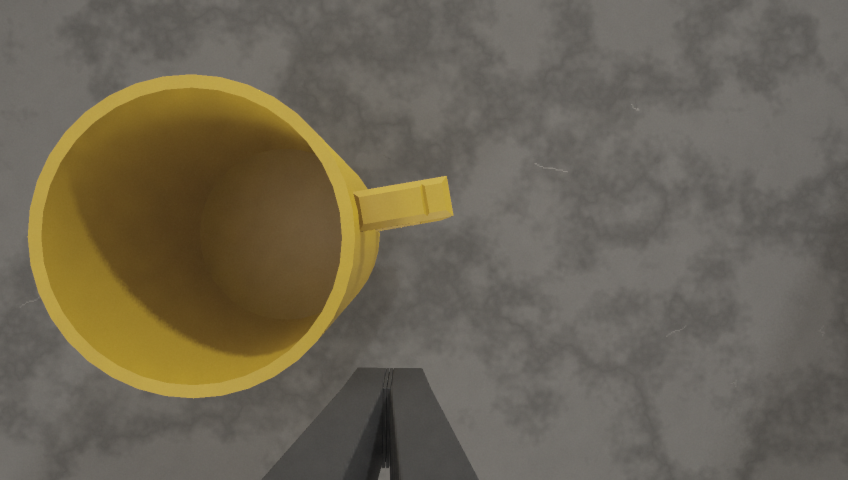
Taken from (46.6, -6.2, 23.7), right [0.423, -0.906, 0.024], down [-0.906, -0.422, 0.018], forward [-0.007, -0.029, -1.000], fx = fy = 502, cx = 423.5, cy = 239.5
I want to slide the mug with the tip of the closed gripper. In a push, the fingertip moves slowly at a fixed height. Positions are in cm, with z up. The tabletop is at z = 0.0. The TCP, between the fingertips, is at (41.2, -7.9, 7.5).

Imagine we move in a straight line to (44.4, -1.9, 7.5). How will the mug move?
It slides along with almost no turn.
